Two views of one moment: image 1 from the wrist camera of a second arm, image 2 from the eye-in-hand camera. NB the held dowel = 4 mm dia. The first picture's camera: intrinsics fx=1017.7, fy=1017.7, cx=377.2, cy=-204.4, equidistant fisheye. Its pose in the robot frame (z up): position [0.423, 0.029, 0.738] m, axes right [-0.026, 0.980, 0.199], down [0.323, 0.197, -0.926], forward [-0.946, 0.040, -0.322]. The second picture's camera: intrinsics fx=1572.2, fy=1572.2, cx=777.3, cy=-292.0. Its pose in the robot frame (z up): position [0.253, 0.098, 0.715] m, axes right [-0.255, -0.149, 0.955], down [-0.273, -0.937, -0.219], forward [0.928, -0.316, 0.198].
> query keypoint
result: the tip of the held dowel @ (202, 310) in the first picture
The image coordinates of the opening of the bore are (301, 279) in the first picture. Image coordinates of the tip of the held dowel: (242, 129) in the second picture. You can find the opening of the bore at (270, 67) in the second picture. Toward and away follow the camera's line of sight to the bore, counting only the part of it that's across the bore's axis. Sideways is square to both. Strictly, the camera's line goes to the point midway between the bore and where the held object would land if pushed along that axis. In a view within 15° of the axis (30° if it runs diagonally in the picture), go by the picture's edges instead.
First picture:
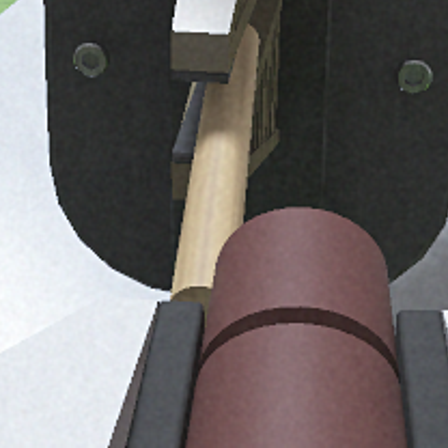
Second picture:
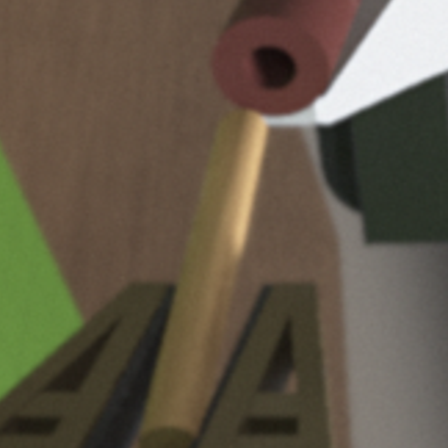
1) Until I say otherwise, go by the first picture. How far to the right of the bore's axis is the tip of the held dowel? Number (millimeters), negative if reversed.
-5.6
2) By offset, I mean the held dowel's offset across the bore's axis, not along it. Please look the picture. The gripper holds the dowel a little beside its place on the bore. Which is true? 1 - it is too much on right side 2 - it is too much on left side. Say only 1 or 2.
2
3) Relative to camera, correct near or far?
Near
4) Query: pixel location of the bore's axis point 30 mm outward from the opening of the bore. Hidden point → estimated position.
(307, 82)
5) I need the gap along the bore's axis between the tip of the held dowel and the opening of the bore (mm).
0.4 mm
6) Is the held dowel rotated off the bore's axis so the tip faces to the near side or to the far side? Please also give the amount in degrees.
far side, 7°
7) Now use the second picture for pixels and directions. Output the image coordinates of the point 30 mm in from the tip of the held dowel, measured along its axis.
(181, 391)
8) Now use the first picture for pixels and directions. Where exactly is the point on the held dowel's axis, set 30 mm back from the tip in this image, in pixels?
(233, 68)
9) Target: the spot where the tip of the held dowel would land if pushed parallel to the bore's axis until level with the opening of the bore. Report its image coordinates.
(201, 314)
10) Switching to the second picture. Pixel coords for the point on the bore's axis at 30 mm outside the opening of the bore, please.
(156, 316)
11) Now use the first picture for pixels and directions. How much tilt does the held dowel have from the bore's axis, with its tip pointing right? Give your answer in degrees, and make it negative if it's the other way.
2
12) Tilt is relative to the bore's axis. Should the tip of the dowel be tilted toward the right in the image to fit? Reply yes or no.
no
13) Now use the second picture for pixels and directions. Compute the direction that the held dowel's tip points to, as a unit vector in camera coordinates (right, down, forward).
[-0.17, -0.36, 0.92]
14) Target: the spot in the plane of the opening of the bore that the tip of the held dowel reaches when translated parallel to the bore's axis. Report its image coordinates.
(243, 126)
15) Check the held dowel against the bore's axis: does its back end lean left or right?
right
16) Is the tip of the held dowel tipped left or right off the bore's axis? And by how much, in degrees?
left, 7°
